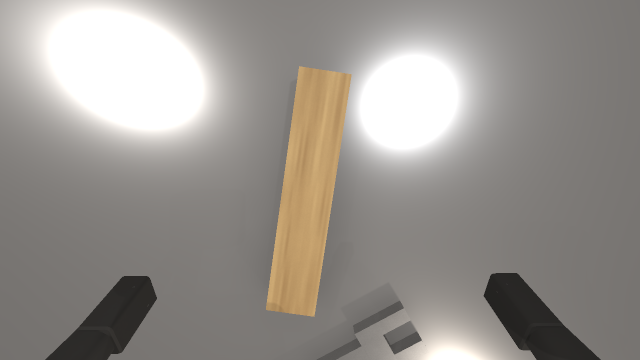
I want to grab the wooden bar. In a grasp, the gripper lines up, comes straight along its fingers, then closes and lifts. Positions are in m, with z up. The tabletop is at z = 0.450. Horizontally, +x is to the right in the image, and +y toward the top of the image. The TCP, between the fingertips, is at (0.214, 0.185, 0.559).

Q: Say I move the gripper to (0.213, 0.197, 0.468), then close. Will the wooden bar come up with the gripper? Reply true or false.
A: true

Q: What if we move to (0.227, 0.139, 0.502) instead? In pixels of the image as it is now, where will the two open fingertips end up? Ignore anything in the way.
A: (248, 319) and (441, 318)

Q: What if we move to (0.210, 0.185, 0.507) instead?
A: (208, 237) and (415, 235)

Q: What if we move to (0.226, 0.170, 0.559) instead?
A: (195, 334) and (521, 331)

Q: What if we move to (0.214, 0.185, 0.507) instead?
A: (216, 237) and (423, 236)
